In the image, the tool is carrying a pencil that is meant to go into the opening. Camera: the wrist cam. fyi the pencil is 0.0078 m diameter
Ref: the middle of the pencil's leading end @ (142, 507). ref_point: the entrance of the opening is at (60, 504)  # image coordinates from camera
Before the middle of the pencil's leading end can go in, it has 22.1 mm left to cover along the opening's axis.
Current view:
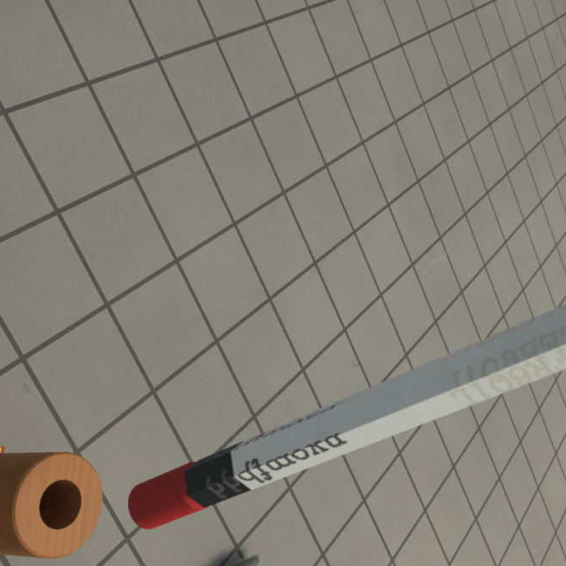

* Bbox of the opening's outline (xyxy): [39, 479, 81, 529]
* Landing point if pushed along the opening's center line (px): (60, 504)
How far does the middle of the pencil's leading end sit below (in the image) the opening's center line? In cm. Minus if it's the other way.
0.0
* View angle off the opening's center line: 36°
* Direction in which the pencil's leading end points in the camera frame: [-0.80, 0.40, 0.44]
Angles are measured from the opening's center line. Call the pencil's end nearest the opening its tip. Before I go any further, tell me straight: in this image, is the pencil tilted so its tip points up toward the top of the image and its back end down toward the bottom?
No
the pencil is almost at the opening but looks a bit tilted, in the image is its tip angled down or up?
its tip is angled down.
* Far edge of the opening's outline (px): (81, 505)
